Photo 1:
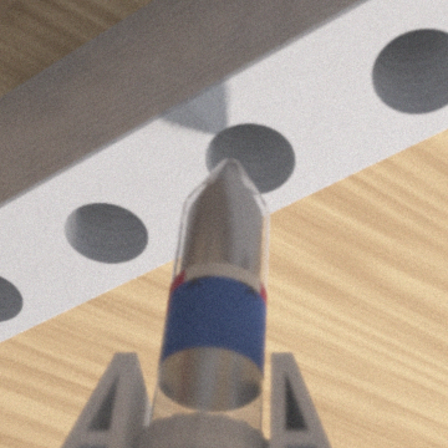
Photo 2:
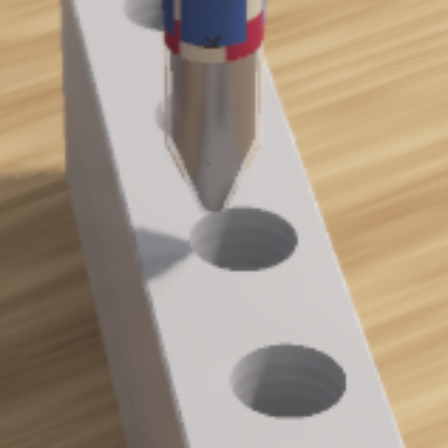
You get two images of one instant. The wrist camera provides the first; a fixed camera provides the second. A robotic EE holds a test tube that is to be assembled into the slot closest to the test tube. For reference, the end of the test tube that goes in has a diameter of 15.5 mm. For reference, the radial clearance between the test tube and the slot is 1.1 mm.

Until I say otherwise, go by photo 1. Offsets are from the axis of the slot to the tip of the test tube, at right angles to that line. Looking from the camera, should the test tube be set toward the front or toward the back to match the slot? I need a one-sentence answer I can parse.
It should be set toward the back.
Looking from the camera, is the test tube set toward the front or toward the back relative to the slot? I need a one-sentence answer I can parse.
It is set toward the front.
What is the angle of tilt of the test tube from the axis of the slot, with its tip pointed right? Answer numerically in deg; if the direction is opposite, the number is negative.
1
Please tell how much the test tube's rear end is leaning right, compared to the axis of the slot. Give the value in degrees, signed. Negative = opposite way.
-1
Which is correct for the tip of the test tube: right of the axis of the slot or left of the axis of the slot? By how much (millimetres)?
Left, 4 mm
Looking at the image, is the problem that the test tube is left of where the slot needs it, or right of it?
It's left of it.
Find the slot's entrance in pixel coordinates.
(250, 160)
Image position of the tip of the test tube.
(230, 166)
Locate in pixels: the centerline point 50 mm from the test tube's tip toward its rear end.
(210, 383)
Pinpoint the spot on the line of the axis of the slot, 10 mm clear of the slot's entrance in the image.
(248, 193)
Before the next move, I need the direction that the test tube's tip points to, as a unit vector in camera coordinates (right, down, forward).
[0.01, -0.72, 0.70]
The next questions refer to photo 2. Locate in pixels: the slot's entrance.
(243, 238)
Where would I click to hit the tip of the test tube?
(212, 210)
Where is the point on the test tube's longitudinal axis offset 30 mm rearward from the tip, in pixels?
(213, 52)
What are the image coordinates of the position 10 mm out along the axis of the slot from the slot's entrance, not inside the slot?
(244, 188)
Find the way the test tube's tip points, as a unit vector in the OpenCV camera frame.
[0.02, 0.79, 0.61]
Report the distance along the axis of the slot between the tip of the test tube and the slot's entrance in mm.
7 mm
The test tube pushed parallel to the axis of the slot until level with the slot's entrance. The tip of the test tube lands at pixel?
(212, 244)
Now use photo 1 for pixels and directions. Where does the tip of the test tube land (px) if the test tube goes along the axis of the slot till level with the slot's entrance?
(232, 143)
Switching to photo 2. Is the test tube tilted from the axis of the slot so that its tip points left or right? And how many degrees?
0°
